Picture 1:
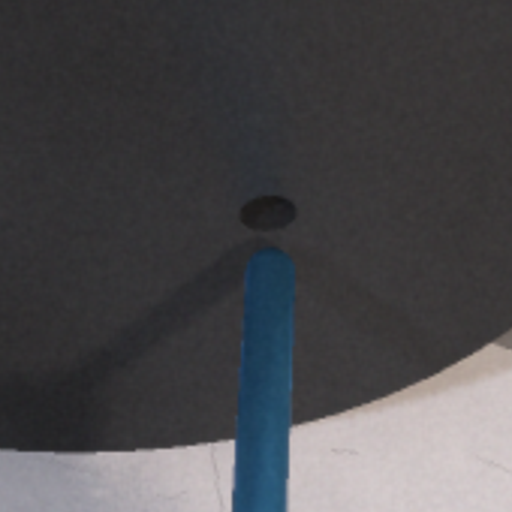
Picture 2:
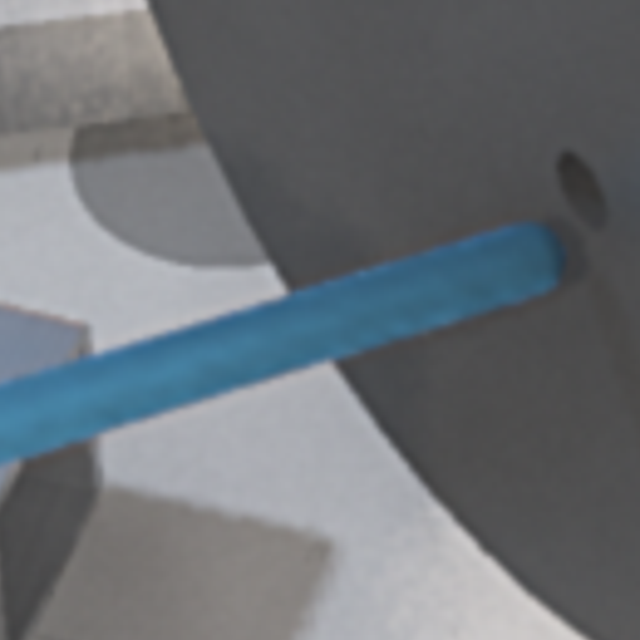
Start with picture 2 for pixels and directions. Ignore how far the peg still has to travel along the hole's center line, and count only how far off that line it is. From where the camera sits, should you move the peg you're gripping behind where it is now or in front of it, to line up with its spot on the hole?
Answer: In front
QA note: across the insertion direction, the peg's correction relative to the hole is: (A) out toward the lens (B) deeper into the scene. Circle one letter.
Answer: A
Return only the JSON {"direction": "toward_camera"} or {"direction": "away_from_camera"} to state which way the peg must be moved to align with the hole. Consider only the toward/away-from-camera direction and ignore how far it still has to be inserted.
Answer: {"direction": "toward_camera"}
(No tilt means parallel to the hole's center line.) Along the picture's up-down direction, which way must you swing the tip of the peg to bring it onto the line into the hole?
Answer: Upward
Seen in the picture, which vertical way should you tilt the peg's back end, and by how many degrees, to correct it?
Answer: Down, 8°
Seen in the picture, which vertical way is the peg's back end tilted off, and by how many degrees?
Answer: Up, 8°
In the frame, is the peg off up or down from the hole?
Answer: down
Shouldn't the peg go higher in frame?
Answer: Yes
